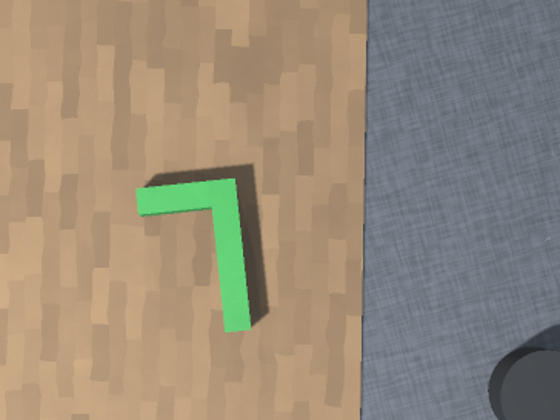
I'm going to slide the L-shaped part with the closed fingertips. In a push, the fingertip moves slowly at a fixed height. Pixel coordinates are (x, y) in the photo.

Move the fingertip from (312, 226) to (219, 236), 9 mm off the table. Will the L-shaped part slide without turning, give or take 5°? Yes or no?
Yes
